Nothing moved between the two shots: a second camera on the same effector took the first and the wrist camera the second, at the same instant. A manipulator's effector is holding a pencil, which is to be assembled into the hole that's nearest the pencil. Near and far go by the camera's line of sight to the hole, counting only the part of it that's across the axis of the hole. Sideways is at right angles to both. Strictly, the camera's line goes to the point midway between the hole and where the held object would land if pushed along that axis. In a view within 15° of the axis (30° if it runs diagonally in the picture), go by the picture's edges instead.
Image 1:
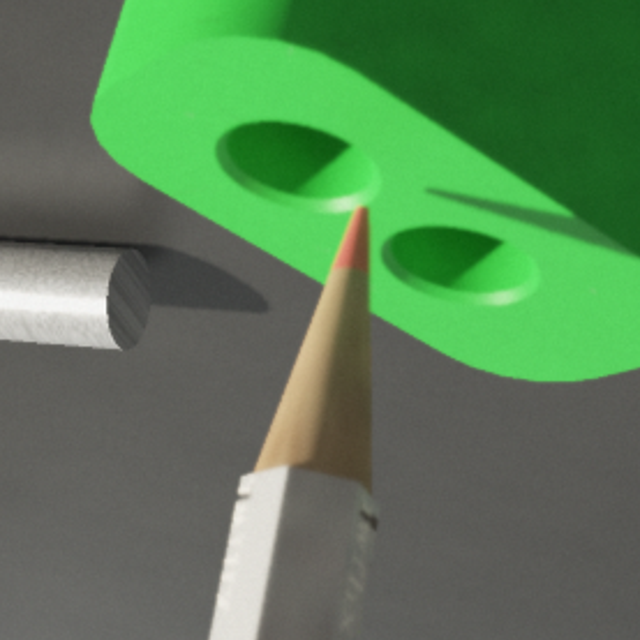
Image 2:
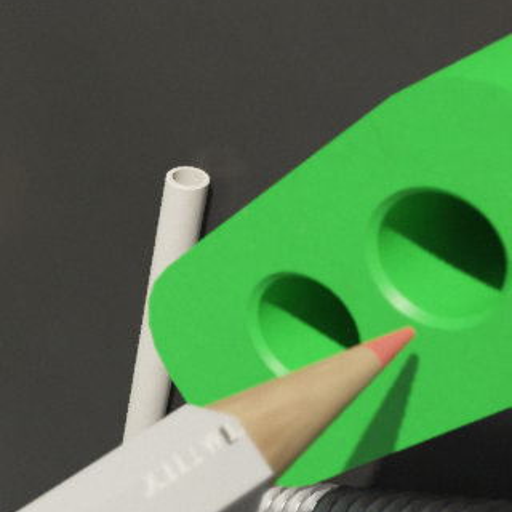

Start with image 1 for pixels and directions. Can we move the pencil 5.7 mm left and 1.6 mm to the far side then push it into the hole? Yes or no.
No. Tilt the pencil's tail end 4° left, pivoting on its leading end. Then make that move, and guide it straight in.
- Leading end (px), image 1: [363, 208]
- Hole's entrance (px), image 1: [297, 168]
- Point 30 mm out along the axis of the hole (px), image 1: [201, 523]
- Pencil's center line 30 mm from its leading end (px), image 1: [294, 580]
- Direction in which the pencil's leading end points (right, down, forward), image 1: [0.20, -0.94, 0.28]
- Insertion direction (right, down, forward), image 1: [0.26, -0.92, 0.29]
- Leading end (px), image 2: [409, 332]
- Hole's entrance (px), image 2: [433, 259]
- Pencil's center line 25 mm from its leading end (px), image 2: [206, 468]
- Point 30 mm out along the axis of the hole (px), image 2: [189, 405]
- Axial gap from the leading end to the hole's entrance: 2.9 mm
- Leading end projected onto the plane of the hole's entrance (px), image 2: [430, 319]
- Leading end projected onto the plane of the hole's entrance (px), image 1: [371, 175]
